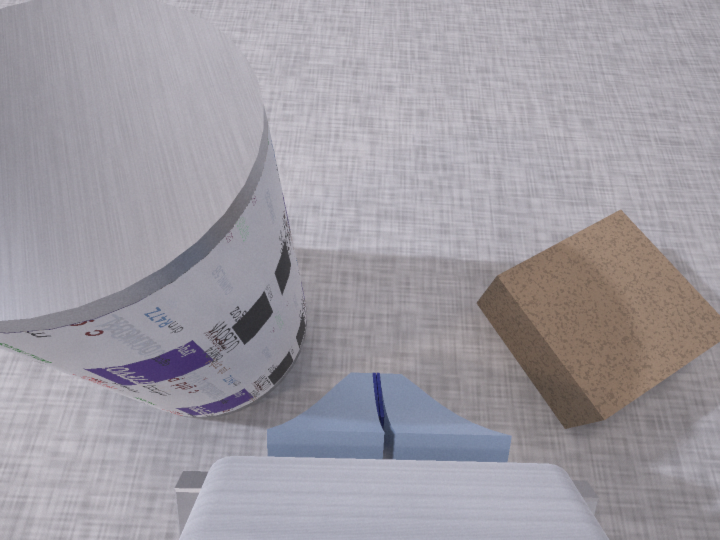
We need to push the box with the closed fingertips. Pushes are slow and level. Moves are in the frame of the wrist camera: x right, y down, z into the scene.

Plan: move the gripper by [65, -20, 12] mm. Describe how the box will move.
It slides along with almost no turn.

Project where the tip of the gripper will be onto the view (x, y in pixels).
[551, 324]

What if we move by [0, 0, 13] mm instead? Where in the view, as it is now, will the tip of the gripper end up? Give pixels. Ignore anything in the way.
[373, 378]
